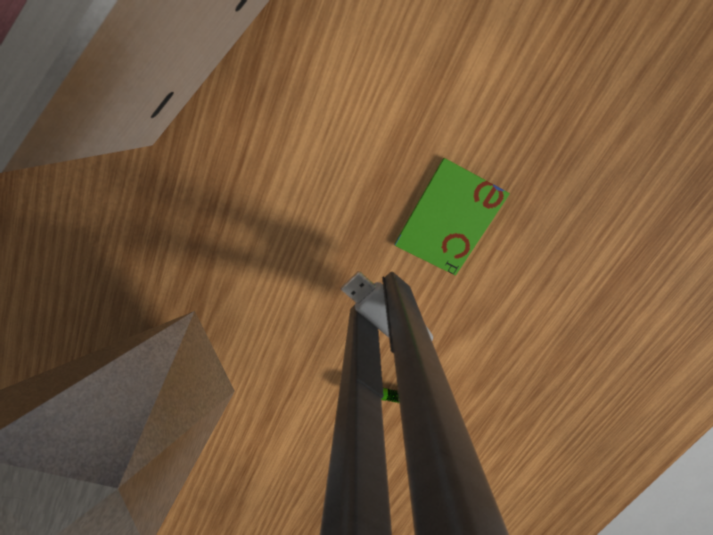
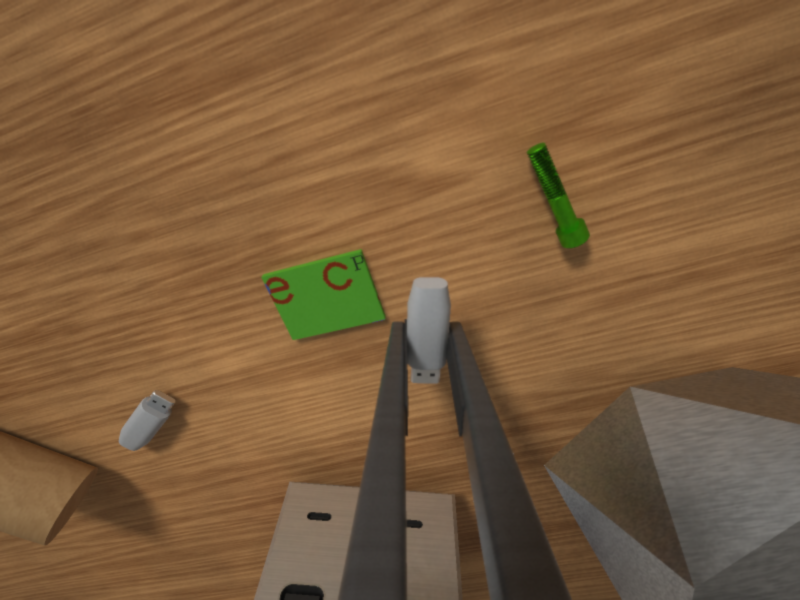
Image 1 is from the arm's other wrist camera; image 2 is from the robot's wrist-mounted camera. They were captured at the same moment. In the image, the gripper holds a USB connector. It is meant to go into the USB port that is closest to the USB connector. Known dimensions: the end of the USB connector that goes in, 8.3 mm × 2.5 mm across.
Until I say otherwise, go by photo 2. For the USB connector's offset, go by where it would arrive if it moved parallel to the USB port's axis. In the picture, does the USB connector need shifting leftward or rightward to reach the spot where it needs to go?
It needs shifting rightward.
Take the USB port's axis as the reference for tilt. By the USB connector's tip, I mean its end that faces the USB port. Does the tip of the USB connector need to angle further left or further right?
Further left
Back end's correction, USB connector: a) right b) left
a
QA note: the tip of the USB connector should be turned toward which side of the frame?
Left
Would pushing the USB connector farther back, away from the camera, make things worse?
Yes
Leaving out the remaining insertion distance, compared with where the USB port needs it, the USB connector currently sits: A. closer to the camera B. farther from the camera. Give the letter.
B
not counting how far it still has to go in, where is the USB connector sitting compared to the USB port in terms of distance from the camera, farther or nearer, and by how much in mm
farther, 0.8 mm
